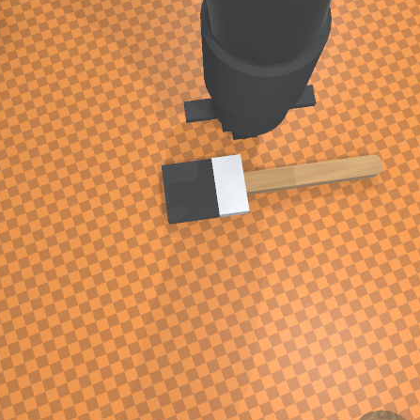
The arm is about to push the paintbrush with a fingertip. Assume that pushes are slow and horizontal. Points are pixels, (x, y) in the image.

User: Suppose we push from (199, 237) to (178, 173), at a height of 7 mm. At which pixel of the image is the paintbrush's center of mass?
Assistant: (247, 183)

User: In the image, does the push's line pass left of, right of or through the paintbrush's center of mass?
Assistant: Left of it

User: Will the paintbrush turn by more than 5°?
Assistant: Yes.
